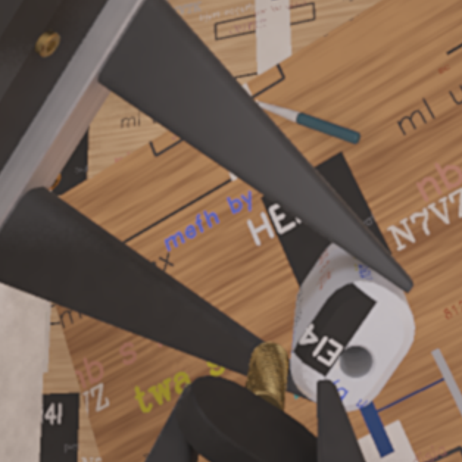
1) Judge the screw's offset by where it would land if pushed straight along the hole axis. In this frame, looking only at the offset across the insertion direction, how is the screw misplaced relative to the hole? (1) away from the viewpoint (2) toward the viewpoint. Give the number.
2
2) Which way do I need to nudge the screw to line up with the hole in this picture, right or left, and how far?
Right, 14.7 mm
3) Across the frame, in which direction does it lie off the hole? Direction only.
left
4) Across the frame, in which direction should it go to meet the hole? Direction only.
right
